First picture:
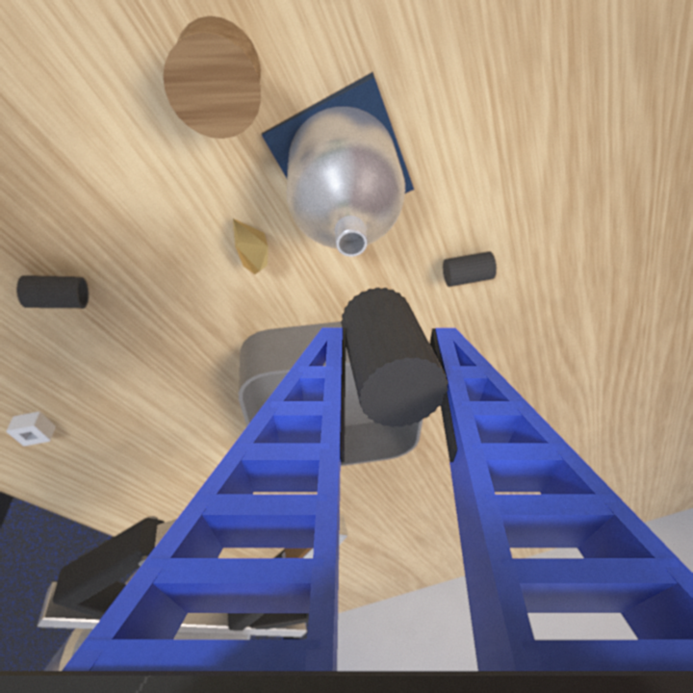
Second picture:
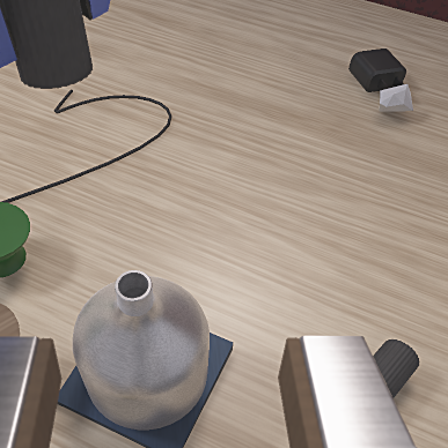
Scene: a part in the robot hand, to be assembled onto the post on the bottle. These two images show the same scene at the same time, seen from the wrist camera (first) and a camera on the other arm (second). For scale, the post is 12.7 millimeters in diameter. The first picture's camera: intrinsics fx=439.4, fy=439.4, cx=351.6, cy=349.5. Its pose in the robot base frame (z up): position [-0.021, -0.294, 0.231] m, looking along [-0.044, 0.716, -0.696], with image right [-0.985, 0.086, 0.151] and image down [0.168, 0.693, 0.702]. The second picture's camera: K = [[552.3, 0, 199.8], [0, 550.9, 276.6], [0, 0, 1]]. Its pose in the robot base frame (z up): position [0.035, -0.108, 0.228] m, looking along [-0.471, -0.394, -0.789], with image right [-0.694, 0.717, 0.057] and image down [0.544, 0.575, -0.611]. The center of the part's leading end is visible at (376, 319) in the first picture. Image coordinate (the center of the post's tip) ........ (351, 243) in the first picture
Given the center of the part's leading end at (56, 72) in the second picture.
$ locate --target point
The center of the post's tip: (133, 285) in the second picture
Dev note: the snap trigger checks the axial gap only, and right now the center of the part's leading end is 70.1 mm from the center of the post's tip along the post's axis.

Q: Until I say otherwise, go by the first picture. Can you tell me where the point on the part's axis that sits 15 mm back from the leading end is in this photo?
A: (388, 353)
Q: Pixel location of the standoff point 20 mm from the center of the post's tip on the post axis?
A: (355, 274)
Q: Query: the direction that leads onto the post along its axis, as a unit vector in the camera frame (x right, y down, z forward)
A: [-0.07, -0.73, 0.68]
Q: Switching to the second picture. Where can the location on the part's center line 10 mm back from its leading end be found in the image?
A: (46, 31)
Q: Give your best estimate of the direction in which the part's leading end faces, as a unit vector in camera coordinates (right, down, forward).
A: [0.06, 0.71, 0.70]
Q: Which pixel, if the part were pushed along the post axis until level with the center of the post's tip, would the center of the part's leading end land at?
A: (96, 239)
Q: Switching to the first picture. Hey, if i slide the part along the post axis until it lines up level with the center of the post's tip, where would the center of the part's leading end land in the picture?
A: (356, 186)
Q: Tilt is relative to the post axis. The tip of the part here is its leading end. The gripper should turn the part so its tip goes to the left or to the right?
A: So the tip goes to the right.
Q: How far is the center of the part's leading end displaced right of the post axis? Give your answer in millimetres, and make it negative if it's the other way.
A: 4.5
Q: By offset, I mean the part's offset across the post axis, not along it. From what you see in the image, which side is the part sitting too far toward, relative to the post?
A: The right
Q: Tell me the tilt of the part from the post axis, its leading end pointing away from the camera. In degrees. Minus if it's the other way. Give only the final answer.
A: 11
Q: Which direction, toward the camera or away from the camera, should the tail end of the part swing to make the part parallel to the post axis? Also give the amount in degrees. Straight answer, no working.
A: away, 11 degrees
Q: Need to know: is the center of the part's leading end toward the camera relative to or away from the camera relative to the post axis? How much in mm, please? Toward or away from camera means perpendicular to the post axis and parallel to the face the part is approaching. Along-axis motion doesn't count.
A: toward, 23.7 mm
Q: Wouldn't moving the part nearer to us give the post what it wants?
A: No
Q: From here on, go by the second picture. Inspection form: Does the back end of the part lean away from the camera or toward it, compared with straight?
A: The back end leans 13° away from the camera.
